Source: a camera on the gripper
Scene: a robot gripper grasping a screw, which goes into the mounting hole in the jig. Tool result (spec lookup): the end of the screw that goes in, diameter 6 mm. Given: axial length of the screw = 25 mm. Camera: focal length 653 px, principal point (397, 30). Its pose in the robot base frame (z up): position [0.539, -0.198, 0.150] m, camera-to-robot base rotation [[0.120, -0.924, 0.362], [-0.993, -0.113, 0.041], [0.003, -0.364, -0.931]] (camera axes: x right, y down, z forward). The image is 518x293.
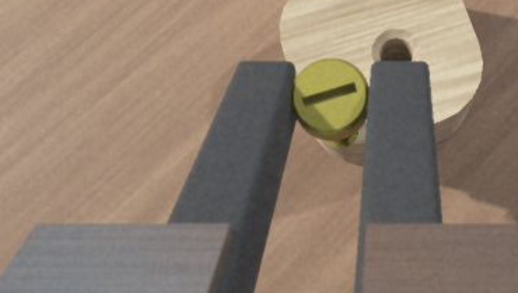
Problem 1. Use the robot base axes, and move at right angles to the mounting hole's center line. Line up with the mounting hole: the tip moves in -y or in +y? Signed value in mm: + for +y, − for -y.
-7.7
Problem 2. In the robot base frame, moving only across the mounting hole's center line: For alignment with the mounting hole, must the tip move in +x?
Yes
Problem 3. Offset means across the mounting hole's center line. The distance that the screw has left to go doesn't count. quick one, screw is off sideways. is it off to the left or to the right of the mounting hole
to the left
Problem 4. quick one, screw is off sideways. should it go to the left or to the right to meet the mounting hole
to the right
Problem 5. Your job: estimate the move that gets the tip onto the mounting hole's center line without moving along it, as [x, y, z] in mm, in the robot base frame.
[16.3, -7.7, 0.0]
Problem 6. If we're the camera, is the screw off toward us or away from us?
toward us
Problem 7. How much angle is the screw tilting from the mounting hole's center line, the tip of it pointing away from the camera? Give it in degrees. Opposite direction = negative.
0
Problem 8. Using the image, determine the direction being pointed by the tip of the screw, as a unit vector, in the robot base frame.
[0.01, 0.01, -1.00]
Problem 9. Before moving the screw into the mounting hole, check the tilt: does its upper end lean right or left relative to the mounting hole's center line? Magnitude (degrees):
0 degrees
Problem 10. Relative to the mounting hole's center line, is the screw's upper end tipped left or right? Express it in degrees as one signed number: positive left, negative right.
0
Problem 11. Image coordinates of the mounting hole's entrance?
(396, 51)
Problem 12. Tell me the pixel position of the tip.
(342, 132)
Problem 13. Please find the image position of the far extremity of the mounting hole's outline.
(394, 35)
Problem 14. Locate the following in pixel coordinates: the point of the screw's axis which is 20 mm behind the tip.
(332, 103)
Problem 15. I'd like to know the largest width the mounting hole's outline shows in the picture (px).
34 px
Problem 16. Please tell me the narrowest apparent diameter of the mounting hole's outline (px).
32 px
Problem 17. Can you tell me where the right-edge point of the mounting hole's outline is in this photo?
(413, 49)
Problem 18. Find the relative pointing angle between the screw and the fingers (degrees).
47 degrees
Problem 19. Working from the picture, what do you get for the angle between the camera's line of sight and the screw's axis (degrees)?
13 degrees
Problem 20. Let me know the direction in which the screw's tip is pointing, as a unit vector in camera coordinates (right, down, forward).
[-0.01, 0.36, 0.93]
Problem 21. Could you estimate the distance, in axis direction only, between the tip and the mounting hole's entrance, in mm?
0.2 mm
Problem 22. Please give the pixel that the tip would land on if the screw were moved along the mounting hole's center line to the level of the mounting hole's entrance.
(342, 132)
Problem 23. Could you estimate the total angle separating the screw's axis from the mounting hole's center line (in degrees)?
0 degrees
